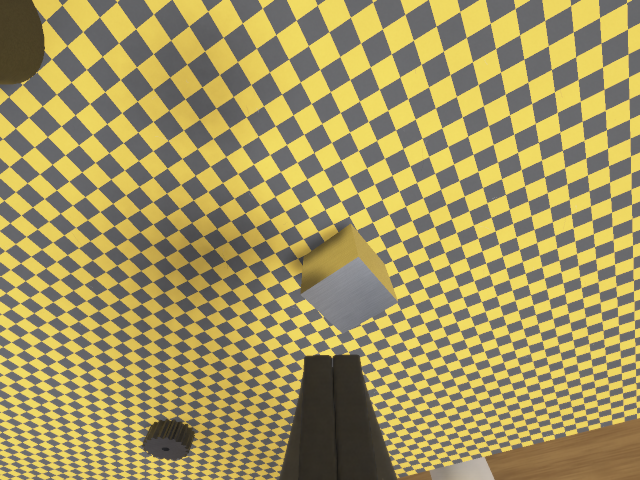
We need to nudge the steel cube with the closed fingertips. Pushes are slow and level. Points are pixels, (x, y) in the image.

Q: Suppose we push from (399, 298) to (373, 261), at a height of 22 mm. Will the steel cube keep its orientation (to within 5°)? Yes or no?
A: No
